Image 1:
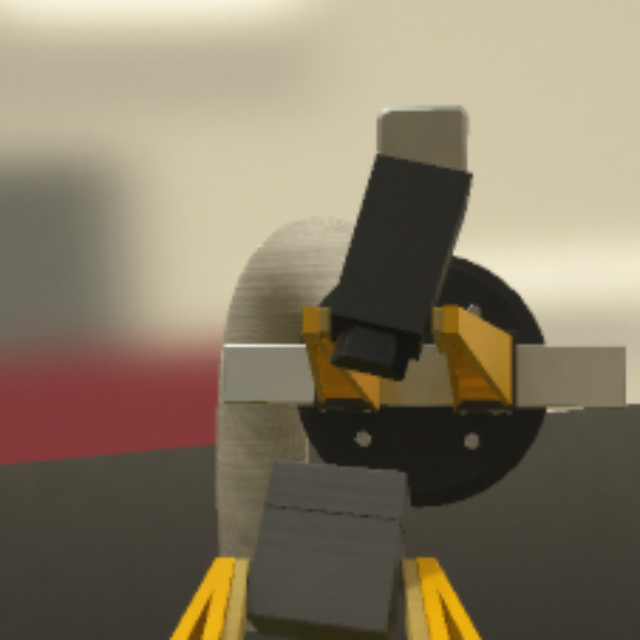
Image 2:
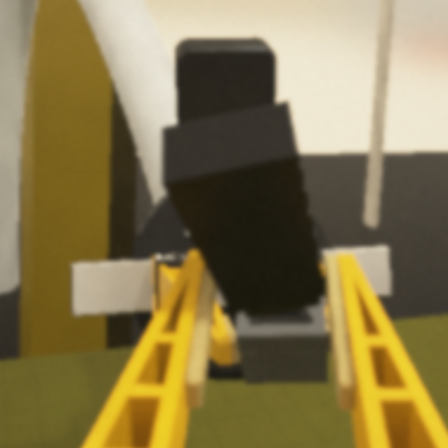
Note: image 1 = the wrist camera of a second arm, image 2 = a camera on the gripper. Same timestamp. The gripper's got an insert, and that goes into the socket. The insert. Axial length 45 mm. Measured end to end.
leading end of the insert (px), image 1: (365,367)
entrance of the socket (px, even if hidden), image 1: (343,479)
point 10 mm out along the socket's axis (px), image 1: (353,422)
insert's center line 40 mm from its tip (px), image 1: (417,200)
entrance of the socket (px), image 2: (280,312)
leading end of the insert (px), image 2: (282,300)
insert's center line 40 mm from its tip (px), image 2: (234,162)
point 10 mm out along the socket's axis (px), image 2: (278,289)
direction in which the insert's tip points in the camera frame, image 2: [0.20, 0.69, 0.69]
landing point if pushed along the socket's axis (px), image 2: (290,369)
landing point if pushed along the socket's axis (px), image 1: (342,510)
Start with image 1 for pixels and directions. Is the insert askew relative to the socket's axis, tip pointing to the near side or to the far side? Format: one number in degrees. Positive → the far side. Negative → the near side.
1
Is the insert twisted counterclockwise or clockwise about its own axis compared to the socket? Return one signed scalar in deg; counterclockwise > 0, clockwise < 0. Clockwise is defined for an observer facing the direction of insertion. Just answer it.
6
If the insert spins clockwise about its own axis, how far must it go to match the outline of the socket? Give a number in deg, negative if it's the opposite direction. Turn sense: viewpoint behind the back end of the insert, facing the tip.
6
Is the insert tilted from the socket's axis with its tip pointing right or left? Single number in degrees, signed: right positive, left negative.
-7
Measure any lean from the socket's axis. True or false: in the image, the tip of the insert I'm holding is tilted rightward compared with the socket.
False
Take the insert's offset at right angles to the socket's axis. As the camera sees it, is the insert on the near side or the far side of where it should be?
the far side
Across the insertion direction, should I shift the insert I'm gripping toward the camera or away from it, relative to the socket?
I should shift it toward the camera.
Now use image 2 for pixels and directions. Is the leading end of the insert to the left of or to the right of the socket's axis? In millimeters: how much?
right, 0.6 mm
